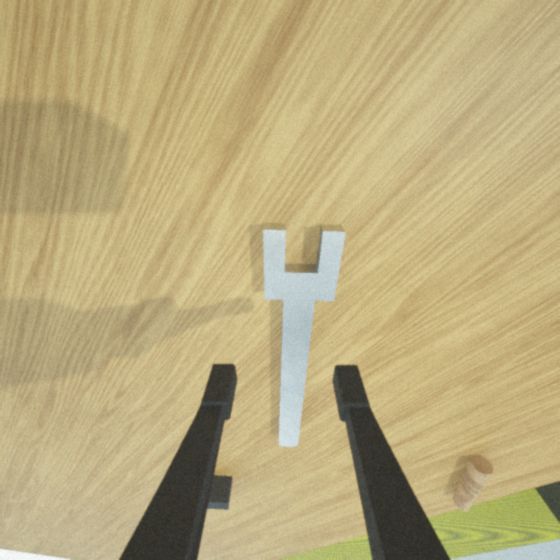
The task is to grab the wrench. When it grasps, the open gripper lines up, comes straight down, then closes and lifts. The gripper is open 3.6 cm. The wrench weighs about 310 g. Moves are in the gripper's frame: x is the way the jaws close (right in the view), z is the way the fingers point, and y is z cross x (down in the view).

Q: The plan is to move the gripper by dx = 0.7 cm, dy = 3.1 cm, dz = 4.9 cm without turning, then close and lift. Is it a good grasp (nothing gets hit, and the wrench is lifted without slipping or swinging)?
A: Yes.

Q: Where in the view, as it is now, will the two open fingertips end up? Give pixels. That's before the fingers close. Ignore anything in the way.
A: [267, 336] and [325, 336]

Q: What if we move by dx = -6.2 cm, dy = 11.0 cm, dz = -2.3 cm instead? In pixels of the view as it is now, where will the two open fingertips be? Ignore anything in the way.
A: [137, 538] and [203, 539]

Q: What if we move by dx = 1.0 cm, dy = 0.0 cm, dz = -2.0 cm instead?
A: [257, 428] and [376, 429]

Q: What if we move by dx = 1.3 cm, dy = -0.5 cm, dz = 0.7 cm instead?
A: [272, 348] and [365, 349]

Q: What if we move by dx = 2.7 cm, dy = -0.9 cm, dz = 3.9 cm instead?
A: [303, 293] and [377, 293]
